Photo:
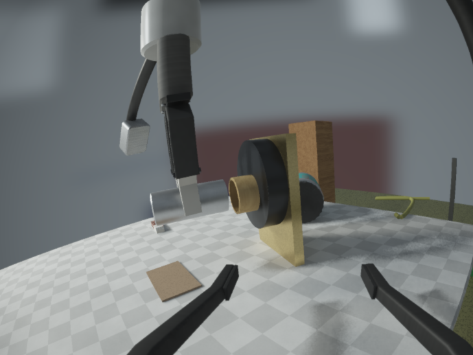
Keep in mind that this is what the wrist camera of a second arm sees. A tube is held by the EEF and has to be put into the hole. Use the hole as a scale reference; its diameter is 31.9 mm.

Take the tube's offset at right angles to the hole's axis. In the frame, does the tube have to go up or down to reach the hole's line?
It has to go down in the frame.
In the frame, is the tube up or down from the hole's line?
It's up from the line in the frame.
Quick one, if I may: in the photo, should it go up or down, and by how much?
Down, 2 mm
